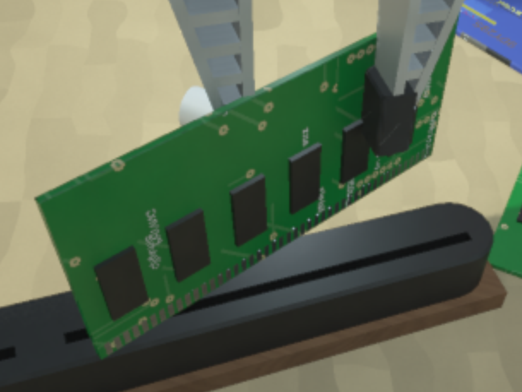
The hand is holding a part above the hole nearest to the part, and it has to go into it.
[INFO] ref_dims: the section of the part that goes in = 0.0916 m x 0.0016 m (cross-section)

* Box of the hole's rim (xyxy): [69, 232, 468, 342]
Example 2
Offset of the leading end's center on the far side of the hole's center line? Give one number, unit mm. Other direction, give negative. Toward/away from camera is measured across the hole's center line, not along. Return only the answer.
7
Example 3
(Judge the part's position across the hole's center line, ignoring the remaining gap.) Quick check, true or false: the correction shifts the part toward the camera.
True
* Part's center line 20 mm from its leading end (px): [284, 176]
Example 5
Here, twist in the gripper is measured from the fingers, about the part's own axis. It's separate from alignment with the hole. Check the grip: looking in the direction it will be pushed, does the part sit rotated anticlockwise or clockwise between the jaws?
It sits rotated anticlockwise between the jaws.
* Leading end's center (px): [285, 242]
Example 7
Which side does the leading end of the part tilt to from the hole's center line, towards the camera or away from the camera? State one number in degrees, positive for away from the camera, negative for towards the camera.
0
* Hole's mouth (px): [283, 283]
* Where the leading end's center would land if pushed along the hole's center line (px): [285, 260]
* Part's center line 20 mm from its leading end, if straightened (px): [284, 176]
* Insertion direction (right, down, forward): [-0.08, 0.59, 0.81]
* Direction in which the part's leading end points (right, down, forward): [-0.08, 0.59, 0.81]
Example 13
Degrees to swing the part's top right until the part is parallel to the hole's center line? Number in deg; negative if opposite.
0
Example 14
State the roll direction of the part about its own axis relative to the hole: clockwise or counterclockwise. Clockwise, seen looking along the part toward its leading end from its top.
Counterclockwise
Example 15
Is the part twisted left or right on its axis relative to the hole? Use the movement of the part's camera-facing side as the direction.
Right
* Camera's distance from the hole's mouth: 16.4 cm
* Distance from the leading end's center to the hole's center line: 7 mm
